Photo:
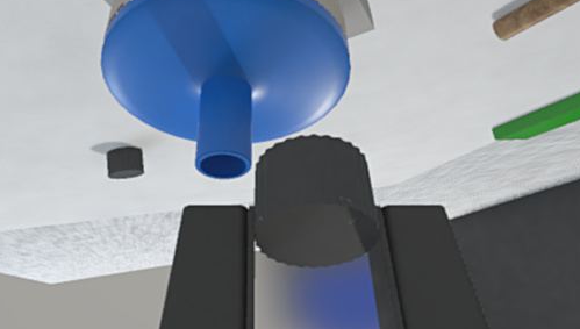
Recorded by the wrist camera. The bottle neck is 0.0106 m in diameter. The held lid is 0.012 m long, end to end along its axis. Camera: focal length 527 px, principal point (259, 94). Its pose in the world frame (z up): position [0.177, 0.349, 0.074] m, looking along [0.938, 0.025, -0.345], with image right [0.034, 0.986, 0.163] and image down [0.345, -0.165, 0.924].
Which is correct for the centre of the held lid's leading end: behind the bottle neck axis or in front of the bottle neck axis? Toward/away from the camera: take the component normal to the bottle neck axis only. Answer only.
In front
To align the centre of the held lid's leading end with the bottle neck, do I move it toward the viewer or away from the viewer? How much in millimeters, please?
13.6 mm away
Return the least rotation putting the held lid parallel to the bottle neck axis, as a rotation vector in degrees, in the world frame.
[0, 7, 1]
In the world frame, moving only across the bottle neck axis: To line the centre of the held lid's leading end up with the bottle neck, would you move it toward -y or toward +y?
-y
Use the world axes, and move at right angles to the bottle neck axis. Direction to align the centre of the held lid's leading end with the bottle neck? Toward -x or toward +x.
+x
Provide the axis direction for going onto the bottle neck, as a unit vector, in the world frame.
[0.30, 0.14, -0.94]
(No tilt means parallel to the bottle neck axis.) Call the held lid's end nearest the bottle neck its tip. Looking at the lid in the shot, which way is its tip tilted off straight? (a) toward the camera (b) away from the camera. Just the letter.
b
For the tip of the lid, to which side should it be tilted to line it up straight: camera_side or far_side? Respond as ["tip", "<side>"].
["tip", "camera_side"]
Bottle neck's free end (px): (223, 166)
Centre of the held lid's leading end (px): (310, 170)
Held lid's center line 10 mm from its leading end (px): (315, 228)
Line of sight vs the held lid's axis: 54°
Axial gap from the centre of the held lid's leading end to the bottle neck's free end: 8.7 mm
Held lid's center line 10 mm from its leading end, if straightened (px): (315, 232)
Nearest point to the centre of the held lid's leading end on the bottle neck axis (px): (221, 210)
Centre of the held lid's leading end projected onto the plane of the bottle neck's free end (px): (307, 123)
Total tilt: 7°
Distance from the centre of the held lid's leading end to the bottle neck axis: 20.0 mm
